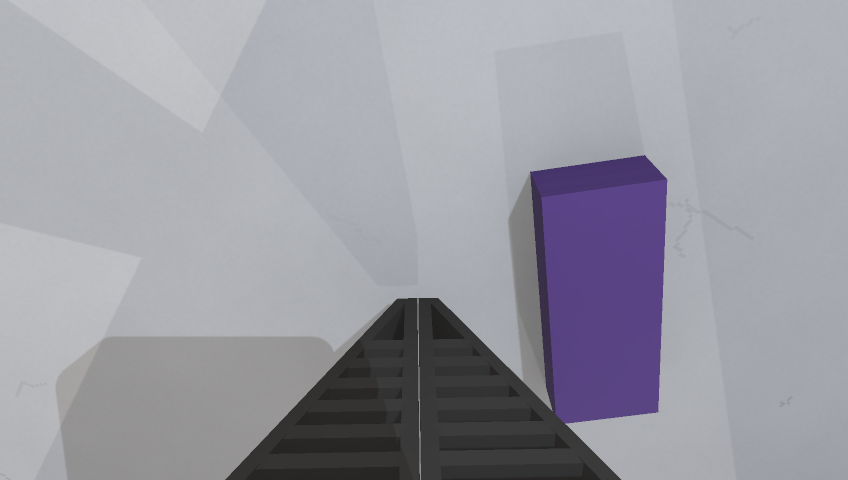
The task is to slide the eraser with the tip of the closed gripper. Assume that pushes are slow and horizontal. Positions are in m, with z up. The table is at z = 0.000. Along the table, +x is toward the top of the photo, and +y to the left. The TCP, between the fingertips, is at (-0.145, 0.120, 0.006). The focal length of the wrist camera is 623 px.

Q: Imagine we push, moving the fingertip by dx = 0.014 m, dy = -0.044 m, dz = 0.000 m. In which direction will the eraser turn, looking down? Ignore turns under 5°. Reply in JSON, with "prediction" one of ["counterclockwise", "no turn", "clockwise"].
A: {"prediction": "clockwise"}
